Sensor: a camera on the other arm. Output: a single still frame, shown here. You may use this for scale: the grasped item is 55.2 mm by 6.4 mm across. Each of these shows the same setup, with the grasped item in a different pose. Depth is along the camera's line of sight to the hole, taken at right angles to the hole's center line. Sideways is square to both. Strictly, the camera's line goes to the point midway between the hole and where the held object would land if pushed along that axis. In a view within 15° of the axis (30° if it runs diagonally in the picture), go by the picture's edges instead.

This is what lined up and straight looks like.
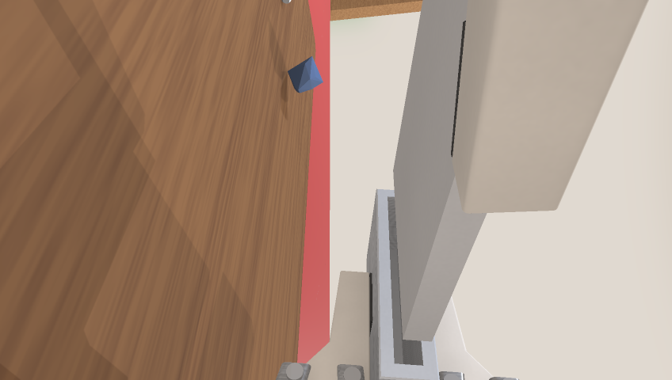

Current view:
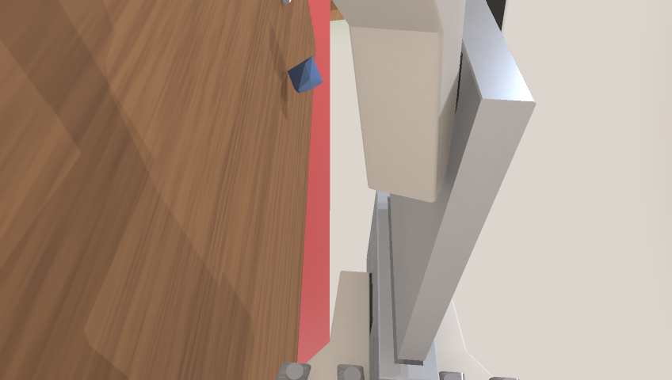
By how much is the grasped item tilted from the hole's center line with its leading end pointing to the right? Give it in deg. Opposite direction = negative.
0
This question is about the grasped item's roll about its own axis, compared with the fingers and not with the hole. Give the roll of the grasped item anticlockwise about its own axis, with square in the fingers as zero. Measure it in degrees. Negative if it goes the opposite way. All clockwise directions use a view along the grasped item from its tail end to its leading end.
+22
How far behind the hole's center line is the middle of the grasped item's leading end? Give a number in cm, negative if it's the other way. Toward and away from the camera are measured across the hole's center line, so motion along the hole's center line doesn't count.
-0.02
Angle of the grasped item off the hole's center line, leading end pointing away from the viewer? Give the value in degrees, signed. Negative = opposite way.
0
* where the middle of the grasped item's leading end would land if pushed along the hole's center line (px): x=403, y=268
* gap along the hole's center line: 0.25 cm

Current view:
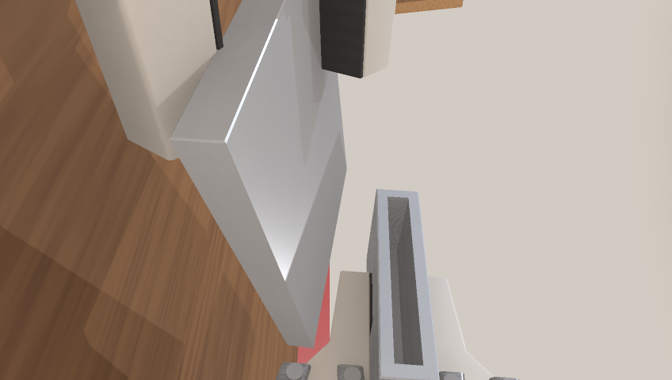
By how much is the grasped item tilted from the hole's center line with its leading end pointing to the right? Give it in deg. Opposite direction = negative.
+5
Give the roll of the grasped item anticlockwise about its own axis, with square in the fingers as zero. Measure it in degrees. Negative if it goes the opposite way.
+29
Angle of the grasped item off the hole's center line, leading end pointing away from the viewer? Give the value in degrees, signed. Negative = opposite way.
+9
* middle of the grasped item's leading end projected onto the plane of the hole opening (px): x=321, y=260
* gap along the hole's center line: 0.71 cm

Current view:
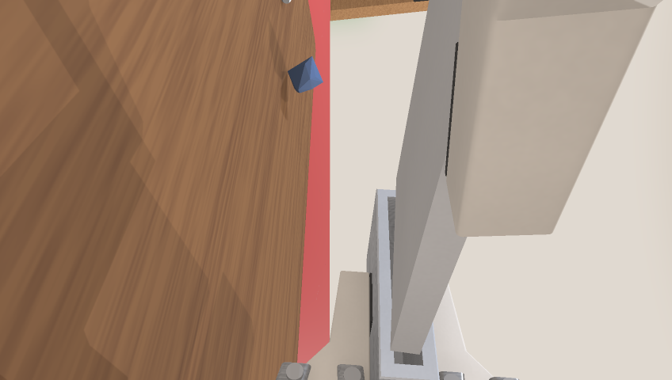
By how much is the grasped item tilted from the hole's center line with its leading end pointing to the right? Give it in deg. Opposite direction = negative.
0
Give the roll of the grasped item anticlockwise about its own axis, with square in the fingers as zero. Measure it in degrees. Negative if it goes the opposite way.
-4
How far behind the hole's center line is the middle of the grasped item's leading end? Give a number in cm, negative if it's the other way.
-0.26
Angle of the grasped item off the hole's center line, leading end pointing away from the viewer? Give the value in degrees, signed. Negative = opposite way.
0
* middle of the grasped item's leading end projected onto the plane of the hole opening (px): x=400, y=274
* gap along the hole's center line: 1.09 cm

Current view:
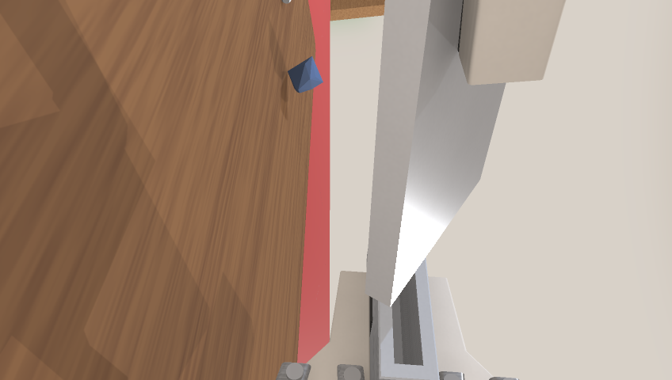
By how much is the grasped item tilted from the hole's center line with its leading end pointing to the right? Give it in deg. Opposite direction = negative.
+4
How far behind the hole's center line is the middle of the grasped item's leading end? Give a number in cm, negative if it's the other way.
+0.27
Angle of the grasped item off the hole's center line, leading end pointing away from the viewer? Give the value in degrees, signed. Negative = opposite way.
-6
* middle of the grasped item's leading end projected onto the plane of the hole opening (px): x=420, y=264
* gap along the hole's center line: 1.62 cm

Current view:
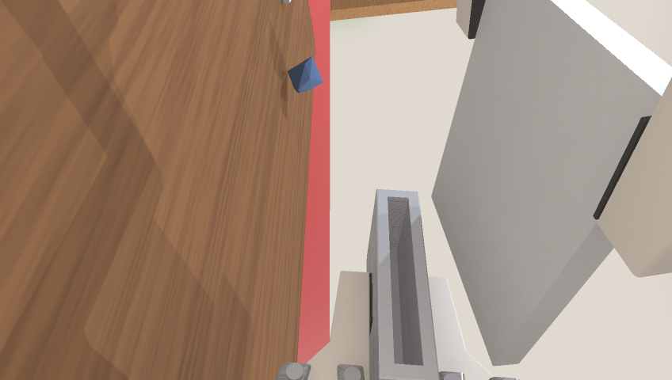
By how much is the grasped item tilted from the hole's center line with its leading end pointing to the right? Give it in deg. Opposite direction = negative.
0
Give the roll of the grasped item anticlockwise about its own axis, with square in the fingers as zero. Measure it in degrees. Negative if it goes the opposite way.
0
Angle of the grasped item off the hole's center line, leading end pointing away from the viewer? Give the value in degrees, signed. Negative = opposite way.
0
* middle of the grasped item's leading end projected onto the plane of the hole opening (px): x=465, y=272
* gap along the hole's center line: 0.26 cm

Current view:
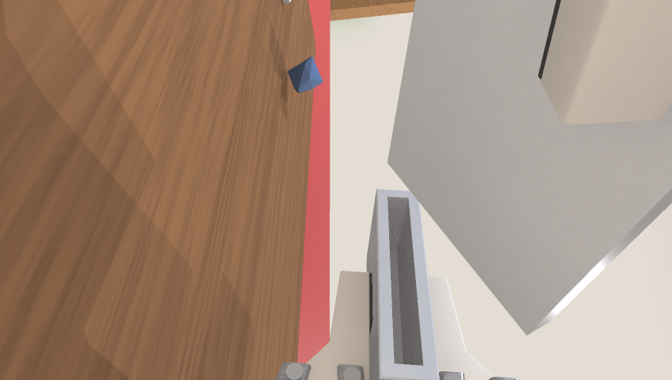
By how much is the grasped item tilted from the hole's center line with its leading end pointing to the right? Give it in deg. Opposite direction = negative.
-1
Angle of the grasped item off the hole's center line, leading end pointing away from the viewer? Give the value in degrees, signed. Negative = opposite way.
+5
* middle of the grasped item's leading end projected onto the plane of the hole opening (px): x=440, y=277
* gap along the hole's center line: 2.01 cm

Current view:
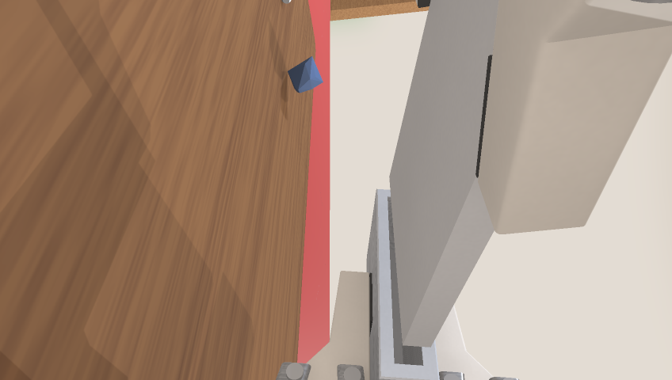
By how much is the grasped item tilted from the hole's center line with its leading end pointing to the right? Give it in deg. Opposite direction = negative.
-3
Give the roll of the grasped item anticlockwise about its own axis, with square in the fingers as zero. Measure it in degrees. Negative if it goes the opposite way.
-2
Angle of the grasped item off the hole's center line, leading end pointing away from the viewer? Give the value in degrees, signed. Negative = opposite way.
-1
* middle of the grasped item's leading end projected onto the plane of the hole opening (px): x=401, y=267
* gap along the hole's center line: 0.89 cm
